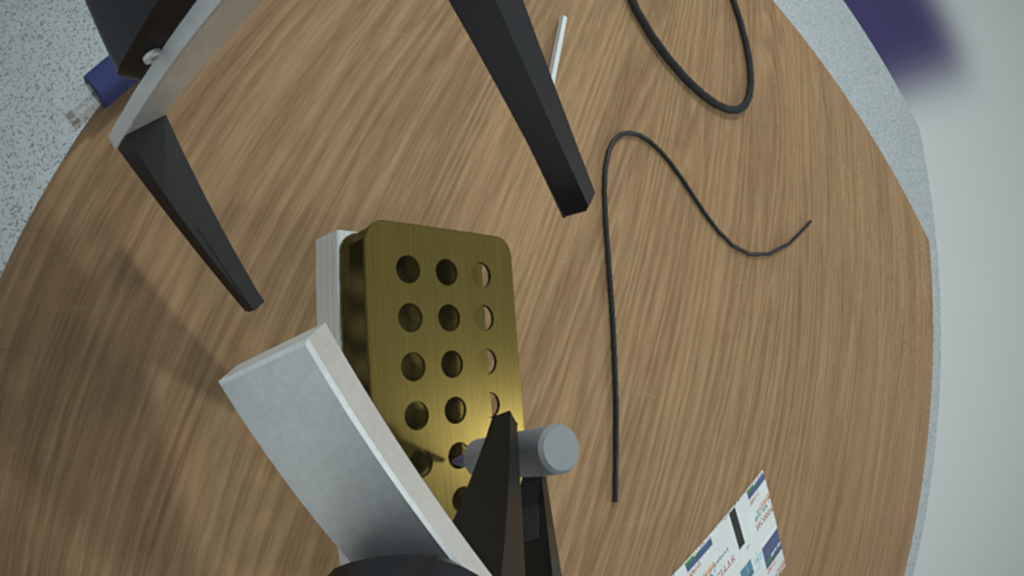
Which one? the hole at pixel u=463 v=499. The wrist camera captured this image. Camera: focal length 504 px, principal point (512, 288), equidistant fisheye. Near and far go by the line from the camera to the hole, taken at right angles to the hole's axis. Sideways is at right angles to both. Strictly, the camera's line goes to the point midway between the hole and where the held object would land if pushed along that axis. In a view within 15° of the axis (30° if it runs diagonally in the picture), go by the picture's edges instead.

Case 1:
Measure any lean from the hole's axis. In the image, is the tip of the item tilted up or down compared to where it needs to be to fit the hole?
down

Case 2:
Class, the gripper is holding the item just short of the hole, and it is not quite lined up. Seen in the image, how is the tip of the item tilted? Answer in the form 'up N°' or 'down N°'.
down 7°

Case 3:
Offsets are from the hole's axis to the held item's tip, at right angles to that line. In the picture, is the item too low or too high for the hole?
It's too high in the picture.

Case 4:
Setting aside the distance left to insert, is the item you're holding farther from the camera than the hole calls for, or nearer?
Nearer

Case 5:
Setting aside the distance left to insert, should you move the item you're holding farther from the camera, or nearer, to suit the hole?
Farther

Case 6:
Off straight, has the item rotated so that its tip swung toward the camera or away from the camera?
Away from the camera

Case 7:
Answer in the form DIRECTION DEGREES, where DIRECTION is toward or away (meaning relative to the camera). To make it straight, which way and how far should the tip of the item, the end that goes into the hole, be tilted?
toward 13
